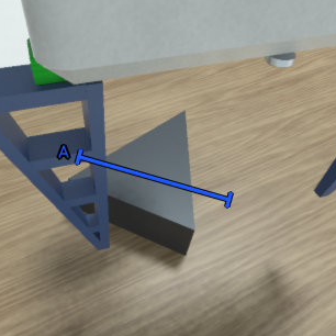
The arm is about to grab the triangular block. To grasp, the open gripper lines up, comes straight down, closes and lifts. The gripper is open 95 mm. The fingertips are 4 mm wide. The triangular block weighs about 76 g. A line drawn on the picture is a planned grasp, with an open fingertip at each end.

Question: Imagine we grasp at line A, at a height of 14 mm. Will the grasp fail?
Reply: No
